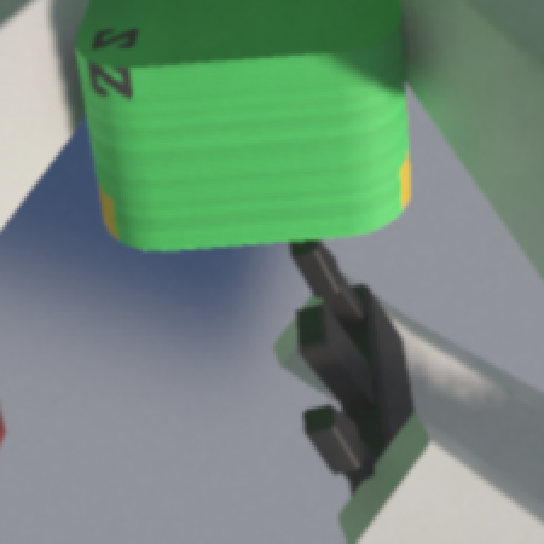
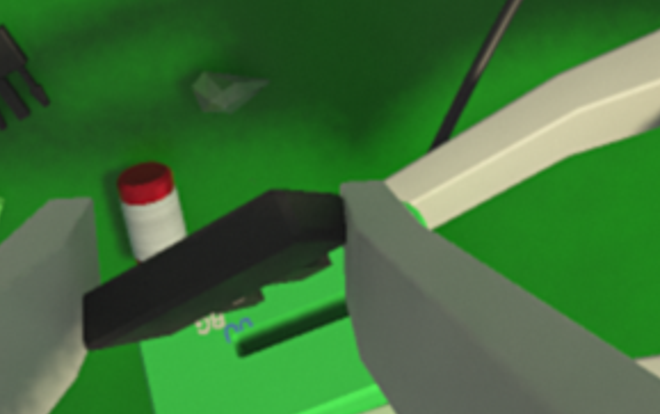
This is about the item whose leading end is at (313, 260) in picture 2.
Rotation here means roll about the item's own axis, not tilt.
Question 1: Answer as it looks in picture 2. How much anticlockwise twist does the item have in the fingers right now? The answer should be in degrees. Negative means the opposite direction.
22
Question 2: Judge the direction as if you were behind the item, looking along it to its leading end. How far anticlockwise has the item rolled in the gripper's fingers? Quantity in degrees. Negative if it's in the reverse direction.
22
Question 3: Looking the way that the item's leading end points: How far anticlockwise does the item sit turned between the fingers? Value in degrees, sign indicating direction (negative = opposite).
22
